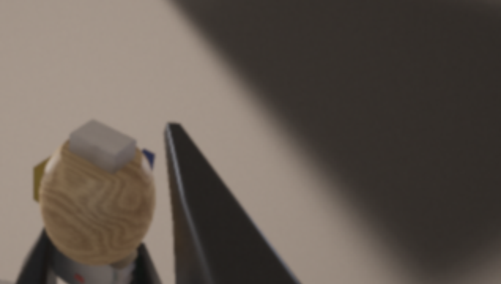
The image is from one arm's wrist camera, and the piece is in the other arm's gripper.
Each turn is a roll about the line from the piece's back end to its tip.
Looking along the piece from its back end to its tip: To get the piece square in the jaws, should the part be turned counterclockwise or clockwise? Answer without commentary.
clockwise
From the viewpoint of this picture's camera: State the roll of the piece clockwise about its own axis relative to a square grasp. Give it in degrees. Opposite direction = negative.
29
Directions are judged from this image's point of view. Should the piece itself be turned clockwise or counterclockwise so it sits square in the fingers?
counterclockwise
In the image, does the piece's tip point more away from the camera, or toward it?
toward
